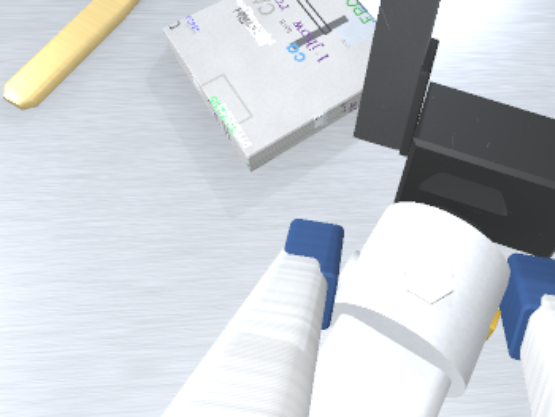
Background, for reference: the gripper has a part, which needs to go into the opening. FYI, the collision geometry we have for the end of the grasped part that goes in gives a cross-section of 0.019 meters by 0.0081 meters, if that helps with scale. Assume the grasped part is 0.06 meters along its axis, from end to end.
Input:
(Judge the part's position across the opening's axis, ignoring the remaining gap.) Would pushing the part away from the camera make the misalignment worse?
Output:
Yes
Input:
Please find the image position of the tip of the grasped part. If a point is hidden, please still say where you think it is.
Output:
[457, 221]
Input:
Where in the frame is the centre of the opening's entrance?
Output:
[465, 192]
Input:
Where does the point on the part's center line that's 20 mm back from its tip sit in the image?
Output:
[415, 306]
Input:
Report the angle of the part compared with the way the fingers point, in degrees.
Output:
36°
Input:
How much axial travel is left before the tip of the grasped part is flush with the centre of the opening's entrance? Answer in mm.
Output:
3 mm
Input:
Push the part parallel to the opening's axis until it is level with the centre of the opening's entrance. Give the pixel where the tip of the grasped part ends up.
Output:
[460, 208]
